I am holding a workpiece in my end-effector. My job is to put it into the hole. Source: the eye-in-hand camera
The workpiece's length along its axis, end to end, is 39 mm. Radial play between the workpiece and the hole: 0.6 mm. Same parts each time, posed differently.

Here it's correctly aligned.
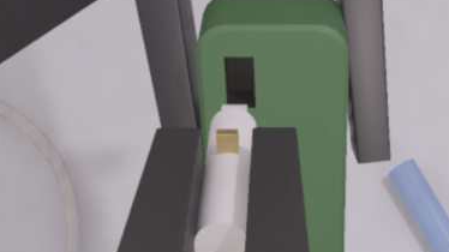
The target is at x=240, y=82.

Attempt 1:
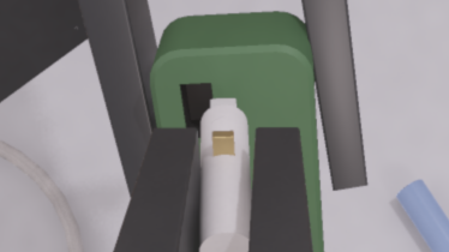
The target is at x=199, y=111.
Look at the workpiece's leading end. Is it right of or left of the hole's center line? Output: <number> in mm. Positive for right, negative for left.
4.2

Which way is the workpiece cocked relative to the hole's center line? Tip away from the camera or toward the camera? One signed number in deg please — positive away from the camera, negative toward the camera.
-4

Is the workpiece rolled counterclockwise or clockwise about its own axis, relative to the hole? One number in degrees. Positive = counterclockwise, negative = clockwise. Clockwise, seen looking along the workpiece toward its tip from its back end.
-3
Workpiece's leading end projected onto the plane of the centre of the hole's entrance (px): x=225, y=109

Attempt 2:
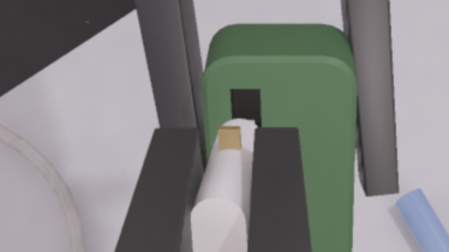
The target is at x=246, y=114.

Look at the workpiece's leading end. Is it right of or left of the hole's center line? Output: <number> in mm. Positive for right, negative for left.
0.2

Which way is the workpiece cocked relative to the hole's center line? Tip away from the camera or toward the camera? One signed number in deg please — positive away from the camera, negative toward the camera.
8

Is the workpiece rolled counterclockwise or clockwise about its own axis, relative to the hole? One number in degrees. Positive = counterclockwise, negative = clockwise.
2
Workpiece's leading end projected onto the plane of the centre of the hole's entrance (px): x=247, y=117

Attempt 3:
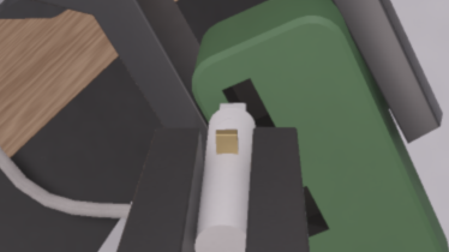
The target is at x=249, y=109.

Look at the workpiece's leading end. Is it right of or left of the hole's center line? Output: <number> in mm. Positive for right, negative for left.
-2.1

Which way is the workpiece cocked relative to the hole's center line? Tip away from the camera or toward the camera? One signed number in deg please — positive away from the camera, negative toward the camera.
-2

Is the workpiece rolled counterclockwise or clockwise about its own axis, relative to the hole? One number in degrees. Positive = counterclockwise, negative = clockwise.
-25
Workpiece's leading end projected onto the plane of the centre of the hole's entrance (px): x=235, y=117

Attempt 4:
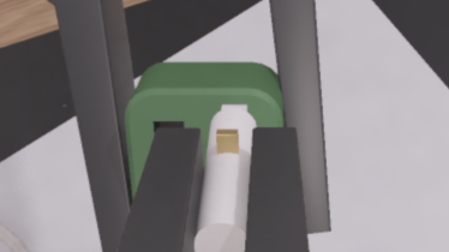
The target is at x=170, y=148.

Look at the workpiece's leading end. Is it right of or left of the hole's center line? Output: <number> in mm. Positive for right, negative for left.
9.5

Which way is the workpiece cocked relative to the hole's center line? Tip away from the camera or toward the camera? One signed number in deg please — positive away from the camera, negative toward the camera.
-7

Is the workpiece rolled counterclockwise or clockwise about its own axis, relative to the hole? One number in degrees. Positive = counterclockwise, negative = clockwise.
0
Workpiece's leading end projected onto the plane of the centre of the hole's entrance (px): x=237, y=113

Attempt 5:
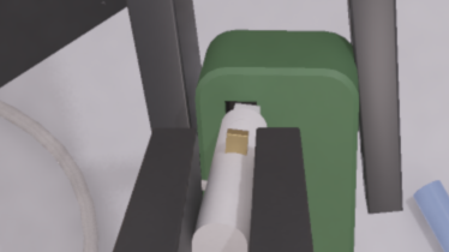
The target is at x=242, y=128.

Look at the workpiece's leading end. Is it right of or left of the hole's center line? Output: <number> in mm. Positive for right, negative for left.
0.7

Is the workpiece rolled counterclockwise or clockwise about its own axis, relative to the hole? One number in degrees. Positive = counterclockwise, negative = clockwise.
-6
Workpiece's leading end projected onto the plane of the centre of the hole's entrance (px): x=247, y=122

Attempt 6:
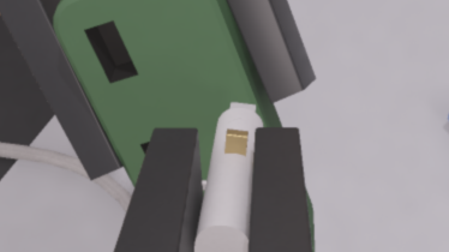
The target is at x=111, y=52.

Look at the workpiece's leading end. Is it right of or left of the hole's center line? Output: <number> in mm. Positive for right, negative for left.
22.7

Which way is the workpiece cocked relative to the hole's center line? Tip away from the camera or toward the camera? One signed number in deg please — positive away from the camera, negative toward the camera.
-1

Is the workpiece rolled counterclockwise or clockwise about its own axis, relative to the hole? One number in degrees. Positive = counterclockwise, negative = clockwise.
-25
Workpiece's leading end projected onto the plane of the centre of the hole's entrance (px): x=243, y=103
